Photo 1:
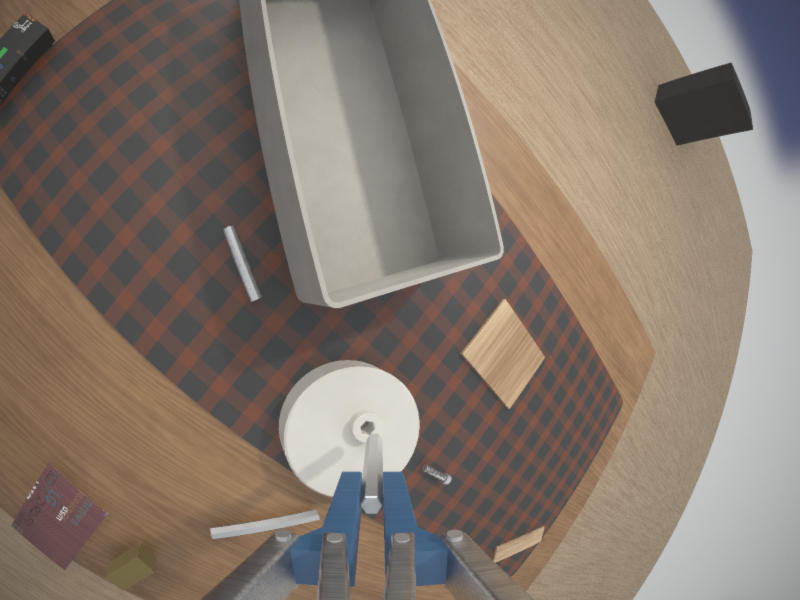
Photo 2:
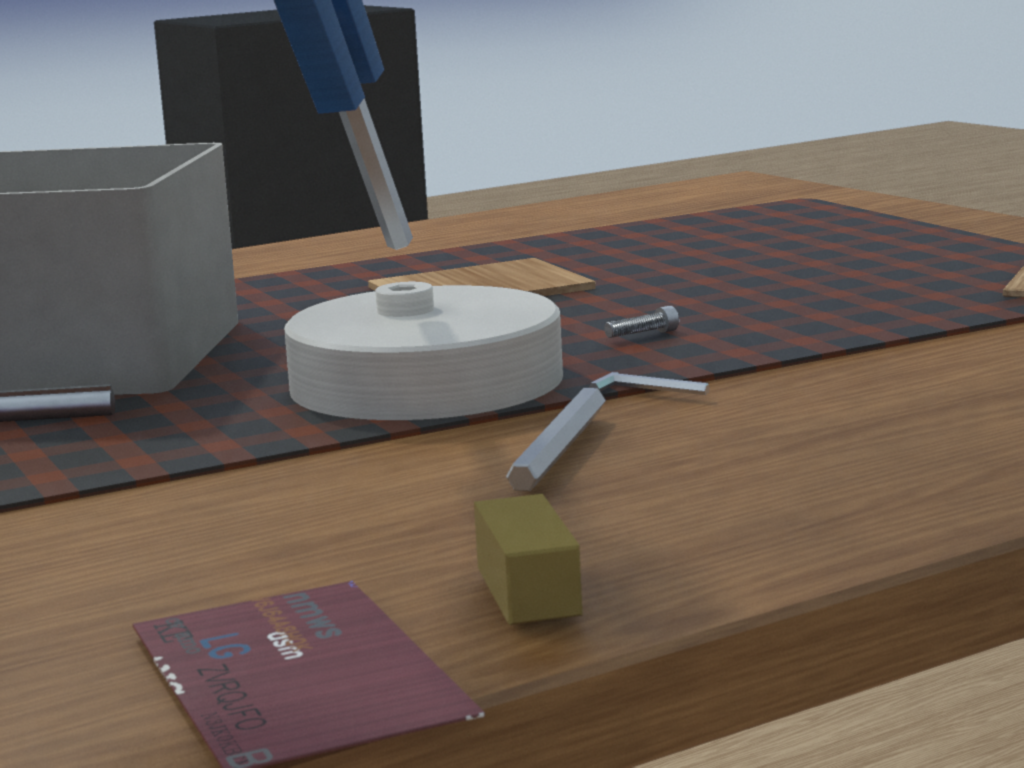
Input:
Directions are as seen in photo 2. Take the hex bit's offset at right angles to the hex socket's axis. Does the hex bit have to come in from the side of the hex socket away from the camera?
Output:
No
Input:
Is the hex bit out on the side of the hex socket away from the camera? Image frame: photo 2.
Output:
No
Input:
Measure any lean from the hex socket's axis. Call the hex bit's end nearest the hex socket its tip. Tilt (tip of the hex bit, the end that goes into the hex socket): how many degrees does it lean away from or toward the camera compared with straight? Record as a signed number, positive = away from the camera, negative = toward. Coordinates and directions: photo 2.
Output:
19°
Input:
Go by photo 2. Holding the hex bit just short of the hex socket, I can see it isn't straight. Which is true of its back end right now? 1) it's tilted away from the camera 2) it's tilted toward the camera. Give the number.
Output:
2
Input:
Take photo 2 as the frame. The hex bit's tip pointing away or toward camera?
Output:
away
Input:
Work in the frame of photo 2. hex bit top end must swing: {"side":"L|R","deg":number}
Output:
{"side":"R","deg":14}
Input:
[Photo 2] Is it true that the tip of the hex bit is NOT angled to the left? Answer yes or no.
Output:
yes
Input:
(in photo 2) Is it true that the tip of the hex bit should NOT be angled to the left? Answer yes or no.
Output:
no
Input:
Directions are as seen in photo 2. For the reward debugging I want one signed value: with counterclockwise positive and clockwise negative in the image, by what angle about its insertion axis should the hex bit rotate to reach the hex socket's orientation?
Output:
-17°
